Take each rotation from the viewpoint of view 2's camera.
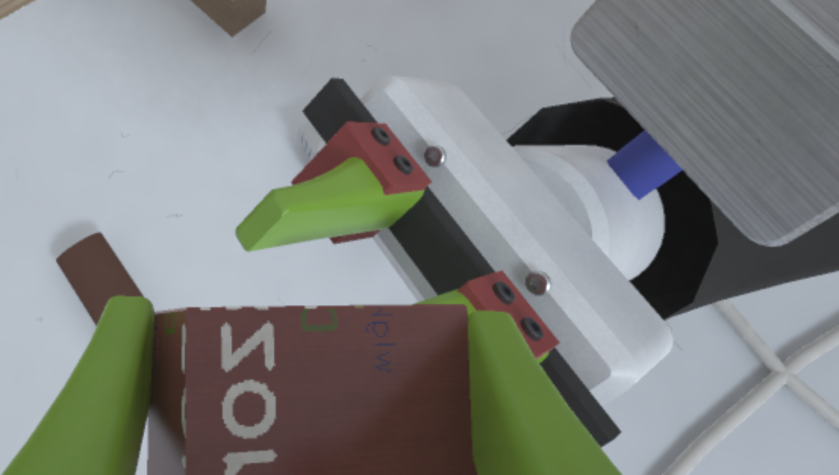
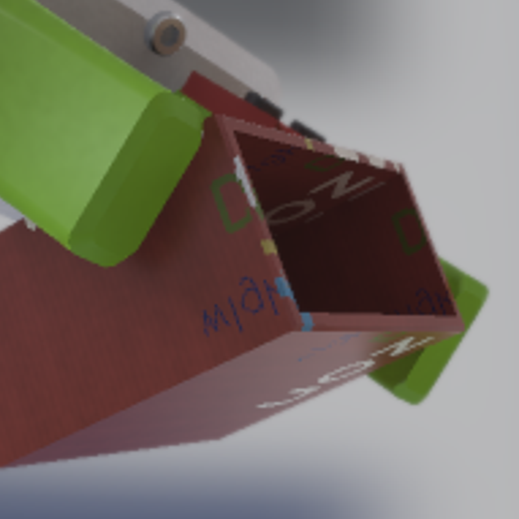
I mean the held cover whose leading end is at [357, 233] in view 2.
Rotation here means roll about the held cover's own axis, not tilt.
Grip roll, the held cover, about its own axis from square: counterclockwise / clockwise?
Counterclockwise
